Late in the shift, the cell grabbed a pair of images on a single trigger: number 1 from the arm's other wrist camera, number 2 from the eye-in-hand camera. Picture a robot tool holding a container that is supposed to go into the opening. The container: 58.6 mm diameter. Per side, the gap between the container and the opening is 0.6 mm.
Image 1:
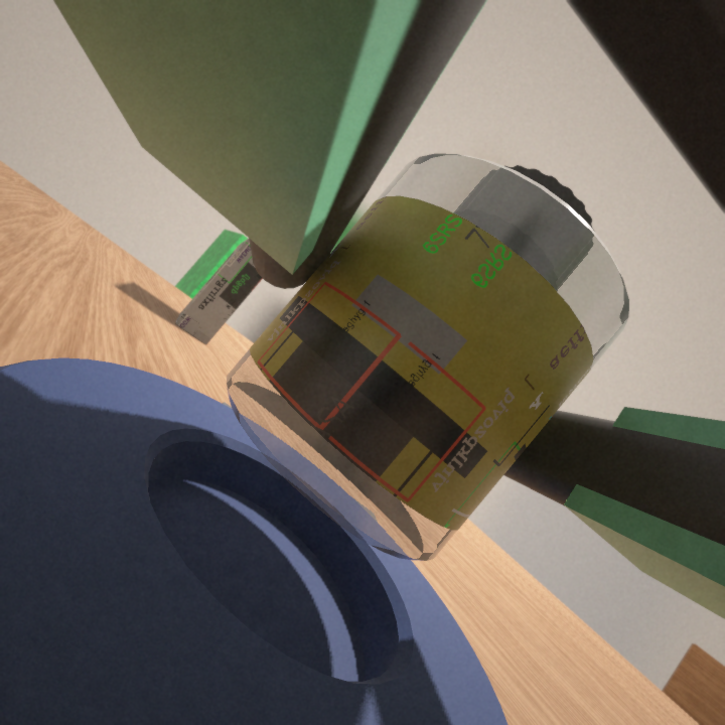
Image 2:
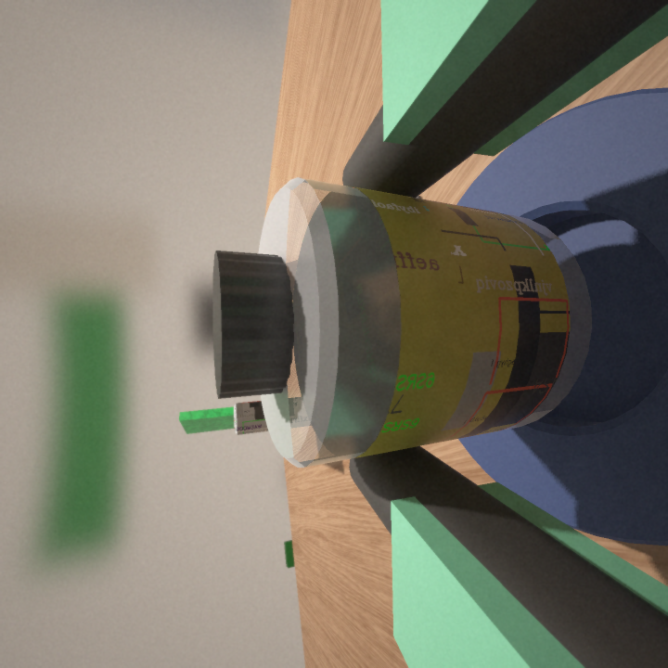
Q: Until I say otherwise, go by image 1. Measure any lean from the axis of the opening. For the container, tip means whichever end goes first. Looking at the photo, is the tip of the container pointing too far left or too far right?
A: It's pointing too far left.

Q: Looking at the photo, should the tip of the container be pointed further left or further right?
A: It should be pointed further right.

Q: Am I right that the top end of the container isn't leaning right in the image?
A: No

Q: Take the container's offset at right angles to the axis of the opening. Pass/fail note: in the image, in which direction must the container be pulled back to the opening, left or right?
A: Right

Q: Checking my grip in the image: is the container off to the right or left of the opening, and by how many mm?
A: Left, 2 mm

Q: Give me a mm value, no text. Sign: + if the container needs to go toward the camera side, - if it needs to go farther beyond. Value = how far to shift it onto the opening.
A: 5

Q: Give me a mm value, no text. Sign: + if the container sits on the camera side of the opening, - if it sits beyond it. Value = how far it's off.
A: -5

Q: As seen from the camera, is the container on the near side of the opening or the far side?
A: far

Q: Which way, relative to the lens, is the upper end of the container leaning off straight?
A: Toward the lens
